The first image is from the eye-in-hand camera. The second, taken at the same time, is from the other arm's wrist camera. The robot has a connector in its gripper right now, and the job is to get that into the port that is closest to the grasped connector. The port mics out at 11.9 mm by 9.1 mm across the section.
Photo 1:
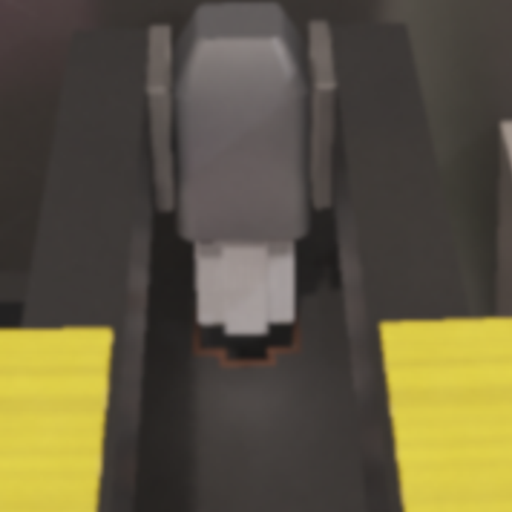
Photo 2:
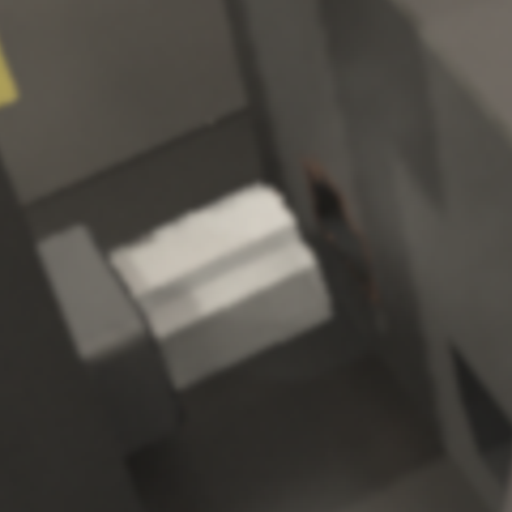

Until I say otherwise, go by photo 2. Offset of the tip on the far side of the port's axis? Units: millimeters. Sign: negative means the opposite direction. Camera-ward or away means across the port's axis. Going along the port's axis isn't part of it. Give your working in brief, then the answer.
Photo 2: tip at [297, 248], port at [340, 229]
Photo 1: tip at [245, 307], port at [246, 331]
Let g be the gap along the axis, d the offset away from photo 2's camera, and s the offset downward in photo 2
s ≈ 0.0 mm
In photo 2 it looks 3.9 mm out along the axis: 0.98 g + 0.21 d = 3.9
In photo 1 it looks -0.1 mm across the axis (right is positive): 0.72 d - 0.69 s = -0.1
Solving: g = 4.0 mm, d = -0.1 mm
Answer: -0.1
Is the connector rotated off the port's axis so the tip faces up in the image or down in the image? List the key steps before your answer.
Tip at [297, 248]
10 mm back along its center line: [191, 298]
If it were straight, that would be at [190, 293]
The difference has a component of 4.7 px down in the image
At about 11.71 px/mm, that's 4.7 / 11.71 = 0.4 mm
Its back end leans asin(0.4 / 10) = 2° that way, so its tip points up in the image
Answer: up
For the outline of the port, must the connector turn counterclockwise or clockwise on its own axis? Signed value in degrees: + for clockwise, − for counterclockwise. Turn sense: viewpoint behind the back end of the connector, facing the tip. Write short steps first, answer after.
Across its tip, its midline runs from [286, 212] to [308, 282]
Matched to the port, that would run from [286, 212] to [308, 282]
So it's rolled about 0°
Answer: 0
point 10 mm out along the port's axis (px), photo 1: [245, 271]
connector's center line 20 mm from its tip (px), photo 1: [242, 174]
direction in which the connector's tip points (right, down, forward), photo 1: [0.02, 0.86, 0.51]
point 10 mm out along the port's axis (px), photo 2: [233, 274]
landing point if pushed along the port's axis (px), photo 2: [340, 230]
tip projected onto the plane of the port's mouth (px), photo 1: [246, 331]
